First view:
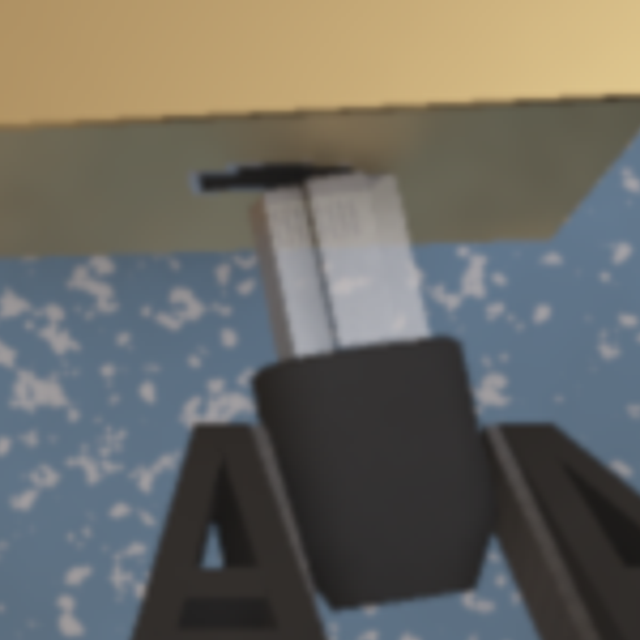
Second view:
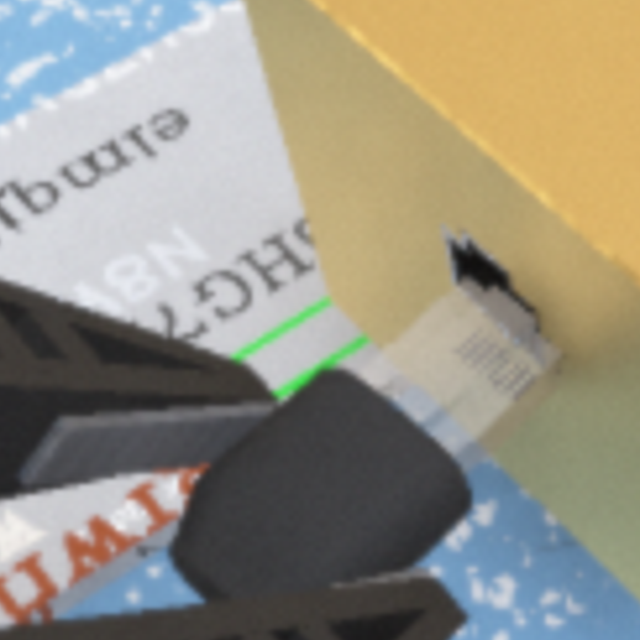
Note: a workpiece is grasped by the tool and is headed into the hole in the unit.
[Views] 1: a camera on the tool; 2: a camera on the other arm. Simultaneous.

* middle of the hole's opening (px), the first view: [269, 179]
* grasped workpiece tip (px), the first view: [319, 190]
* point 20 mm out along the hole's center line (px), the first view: [276, 402]
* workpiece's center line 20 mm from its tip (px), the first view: [364, 411]
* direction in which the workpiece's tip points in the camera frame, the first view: [-0.15, -0.97, 0.19]
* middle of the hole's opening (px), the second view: [493, 296]
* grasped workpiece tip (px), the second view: [514, 331]
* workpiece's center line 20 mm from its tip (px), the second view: [359, 474]
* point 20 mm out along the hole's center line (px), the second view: [316, 415]
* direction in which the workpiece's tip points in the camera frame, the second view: [0.62, -0.66, 0.41]
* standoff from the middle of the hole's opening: 1.1 mm
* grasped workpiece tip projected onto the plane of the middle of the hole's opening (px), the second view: [523, 325]
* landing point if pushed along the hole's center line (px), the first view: [319, 178]
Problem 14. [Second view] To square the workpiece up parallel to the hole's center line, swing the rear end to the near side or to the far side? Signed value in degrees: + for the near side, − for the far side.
-5
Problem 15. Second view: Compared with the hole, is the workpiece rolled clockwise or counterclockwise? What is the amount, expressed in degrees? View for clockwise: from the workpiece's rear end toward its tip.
clockwise, 12°
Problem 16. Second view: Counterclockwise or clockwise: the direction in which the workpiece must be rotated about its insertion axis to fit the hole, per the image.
counterclockwise
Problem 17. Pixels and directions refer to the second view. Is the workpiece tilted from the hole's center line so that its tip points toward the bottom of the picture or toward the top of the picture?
up
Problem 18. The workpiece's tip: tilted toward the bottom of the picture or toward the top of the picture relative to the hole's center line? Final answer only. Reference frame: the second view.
up
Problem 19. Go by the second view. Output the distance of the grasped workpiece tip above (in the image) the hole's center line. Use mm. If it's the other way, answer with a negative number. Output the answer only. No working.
-3.7
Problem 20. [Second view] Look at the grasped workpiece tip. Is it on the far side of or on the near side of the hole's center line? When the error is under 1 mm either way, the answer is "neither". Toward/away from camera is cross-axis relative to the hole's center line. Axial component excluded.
near side
